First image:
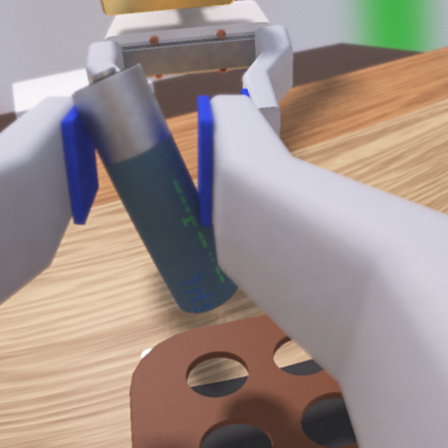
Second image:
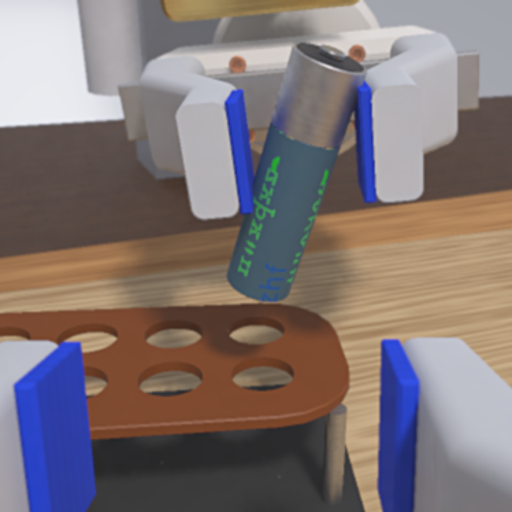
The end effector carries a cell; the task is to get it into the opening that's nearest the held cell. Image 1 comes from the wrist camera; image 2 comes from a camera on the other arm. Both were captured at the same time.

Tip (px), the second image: (257, 284)

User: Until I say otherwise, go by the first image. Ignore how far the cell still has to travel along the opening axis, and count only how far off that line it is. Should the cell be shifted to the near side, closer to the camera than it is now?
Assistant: Yes

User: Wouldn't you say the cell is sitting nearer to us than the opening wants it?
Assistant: No

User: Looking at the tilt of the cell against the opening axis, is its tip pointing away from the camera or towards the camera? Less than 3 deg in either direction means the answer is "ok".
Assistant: Towards

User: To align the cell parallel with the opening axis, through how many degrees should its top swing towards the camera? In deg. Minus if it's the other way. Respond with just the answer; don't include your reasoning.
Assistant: +7
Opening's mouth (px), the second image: (262, 373)
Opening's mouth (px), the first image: (217, 373)

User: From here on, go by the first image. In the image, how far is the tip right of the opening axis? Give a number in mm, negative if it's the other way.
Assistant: +1

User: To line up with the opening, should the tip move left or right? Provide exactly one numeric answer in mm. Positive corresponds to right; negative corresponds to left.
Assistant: -1
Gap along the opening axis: 25 mm
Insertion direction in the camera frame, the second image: [-0.03, 0.88, 0.48]
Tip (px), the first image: (208, 292)
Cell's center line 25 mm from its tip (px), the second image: (290, 181)
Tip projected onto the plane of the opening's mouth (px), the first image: (219, 363)
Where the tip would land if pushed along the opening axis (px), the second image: (259, 380)

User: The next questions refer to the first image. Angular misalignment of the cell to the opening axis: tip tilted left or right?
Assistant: Right

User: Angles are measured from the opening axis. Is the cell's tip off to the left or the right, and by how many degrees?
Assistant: The right, 16°

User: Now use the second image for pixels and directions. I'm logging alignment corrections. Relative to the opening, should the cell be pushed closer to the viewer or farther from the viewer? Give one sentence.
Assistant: It should be pushed farther from the viewer.

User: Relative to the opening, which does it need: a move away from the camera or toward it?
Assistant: away
